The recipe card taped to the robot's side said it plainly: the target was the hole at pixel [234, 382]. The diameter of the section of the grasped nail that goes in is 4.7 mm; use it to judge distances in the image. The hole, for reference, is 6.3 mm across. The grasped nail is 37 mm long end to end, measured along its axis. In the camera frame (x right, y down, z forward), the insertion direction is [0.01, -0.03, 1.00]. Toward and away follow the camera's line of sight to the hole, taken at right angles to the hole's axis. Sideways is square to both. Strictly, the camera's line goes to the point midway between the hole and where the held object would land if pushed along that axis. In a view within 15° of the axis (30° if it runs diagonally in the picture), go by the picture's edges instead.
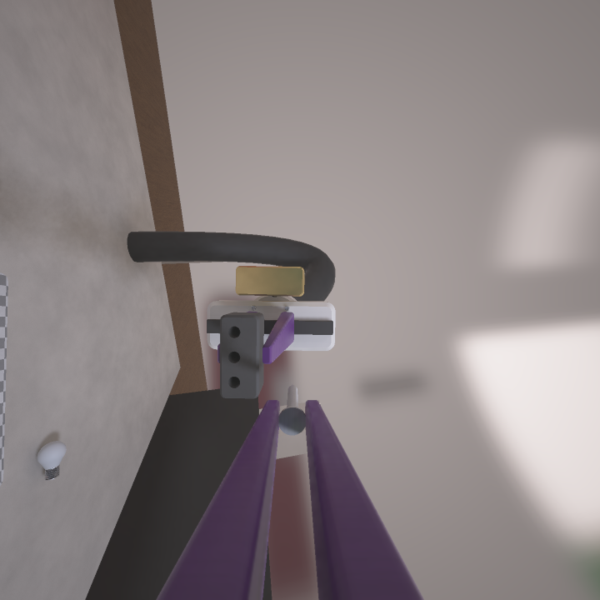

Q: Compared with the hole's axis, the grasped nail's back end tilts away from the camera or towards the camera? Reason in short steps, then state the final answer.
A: If it were straight, the grasped nail would be seen about 21° from end-on
It's seen about 20° from end-on
Its back end leans 21 - 20 = 1° towards the camera, so its leading end points away from the camera
Final answer: towards
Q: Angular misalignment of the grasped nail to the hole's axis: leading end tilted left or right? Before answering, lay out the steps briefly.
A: Leading end at (292, 385)
30 mm back along its center line: (292, 412)
If it were straight, that would be at (289, 413)
The difference has a component of 2.1 px right
At about 2.55 px/mm, that's 2.1 / 2.55 = 0.8 mm
Its back end leans asin(0.8 / 30) = 2° that way, so its leading end points left
Final answer: left
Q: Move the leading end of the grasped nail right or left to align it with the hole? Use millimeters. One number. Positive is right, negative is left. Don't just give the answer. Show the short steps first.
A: Leading end at (292, 385), hole at (234, 382)
Gap along the axis ≈ 2.7 mm
Pushed straight in, it lands at (292, 383)
Its miss has a component of 54.3 px right
Scale that way ≈ 1.91 px/mm
Offset = 54.3 / 1.91 = 28.4 mm
Final answer: -28.4
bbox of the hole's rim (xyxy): [228, 376, 240, 388]
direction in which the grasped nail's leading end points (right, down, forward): [-0.02, -0.01, 1.00]
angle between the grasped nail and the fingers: 0°
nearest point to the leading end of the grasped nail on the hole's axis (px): (232, 384)
